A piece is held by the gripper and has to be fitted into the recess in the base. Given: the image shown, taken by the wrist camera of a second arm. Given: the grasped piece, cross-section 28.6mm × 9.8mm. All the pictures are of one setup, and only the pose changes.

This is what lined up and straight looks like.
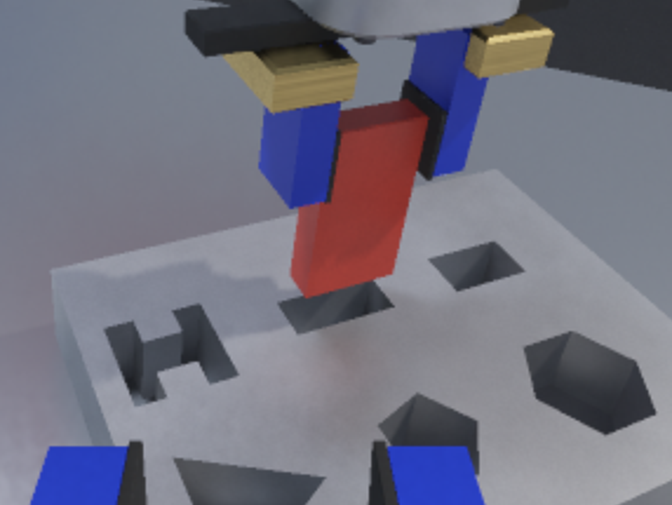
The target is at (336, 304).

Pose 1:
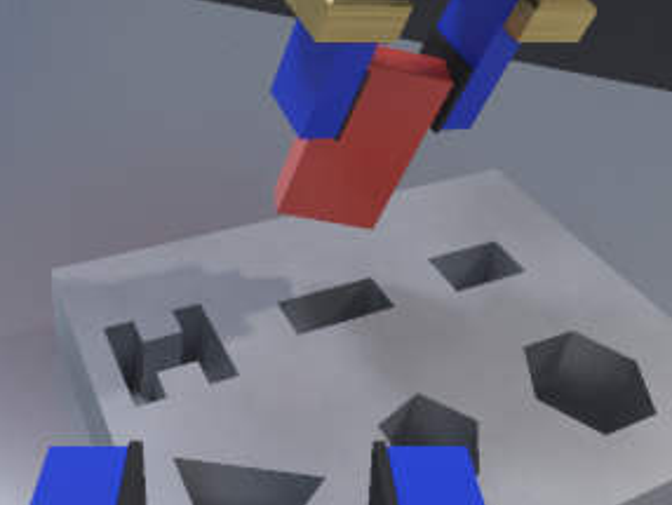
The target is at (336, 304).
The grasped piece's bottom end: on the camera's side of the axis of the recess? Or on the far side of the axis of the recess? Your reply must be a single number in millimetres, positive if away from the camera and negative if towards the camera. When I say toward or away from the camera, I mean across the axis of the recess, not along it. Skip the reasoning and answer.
+7.2

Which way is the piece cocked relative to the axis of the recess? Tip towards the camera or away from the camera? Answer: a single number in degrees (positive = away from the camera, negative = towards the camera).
+4

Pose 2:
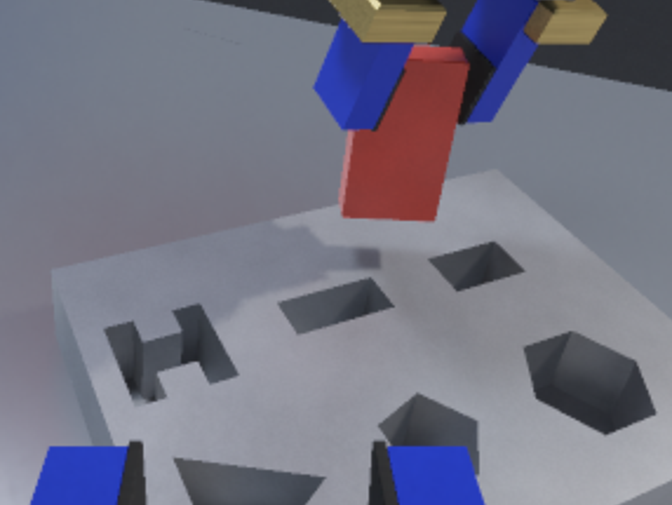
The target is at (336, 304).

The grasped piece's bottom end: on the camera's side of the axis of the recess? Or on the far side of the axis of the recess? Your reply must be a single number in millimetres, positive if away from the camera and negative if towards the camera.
+27.3

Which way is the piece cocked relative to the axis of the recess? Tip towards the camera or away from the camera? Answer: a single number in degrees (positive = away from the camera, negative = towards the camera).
-2

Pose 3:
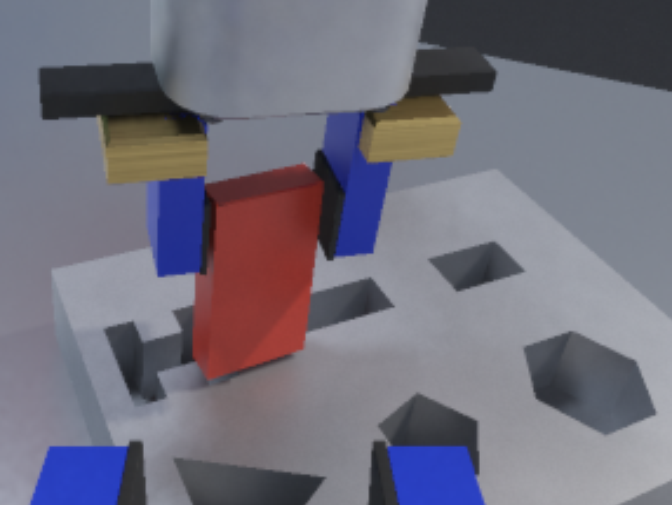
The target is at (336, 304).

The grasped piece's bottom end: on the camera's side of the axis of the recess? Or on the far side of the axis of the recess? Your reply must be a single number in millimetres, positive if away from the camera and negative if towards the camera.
-26.2

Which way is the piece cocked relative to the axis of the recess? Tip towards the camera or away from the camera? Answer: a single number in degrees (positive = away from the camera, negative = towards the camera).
-4

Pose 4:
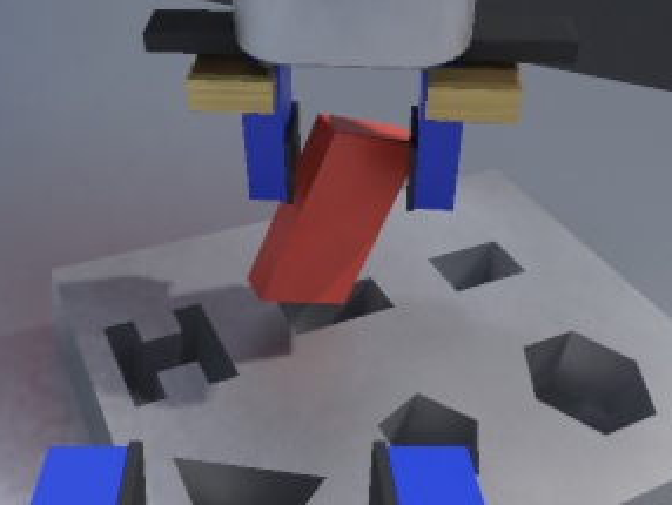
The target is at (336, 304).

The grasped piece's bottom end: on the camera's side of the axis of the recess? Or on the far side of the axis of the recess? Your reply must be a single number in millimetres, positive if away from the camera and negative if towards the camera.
-5.7

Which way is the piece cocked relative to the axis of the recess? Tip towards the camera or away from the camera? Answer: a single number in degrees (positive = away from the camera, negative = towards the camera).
-12

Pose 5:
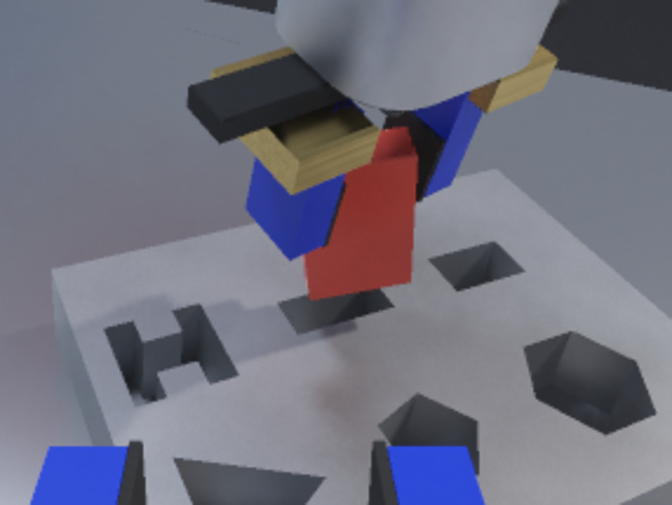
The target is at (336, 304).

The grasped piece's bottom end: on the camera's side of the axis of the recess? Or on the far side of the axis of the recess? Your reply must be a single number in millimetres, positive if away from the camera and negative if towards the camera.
-2.2

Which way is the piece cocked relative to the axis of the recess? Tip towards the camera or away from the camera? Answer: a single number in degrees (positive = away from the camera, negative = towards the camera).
+16

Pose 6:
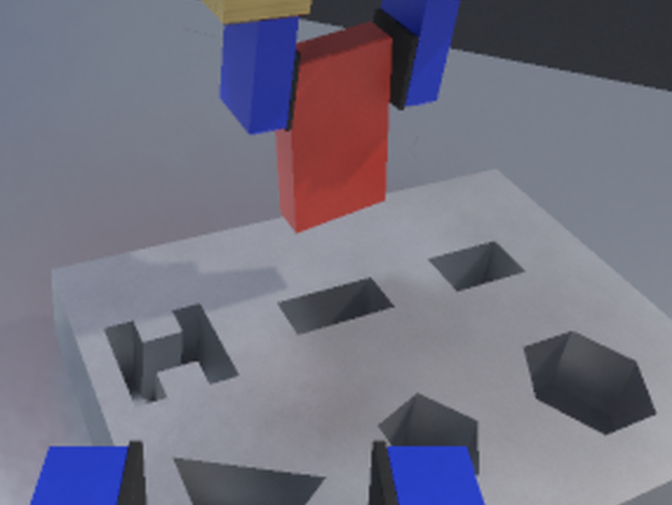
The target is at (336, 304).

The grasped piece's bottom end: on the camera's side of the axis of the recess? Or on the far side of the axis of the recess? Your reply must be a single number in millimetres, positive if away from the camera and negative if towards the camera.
+8.5

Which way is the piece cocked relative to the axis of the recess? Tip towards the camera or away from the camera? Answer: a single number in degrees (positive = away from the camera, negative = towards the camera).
+6
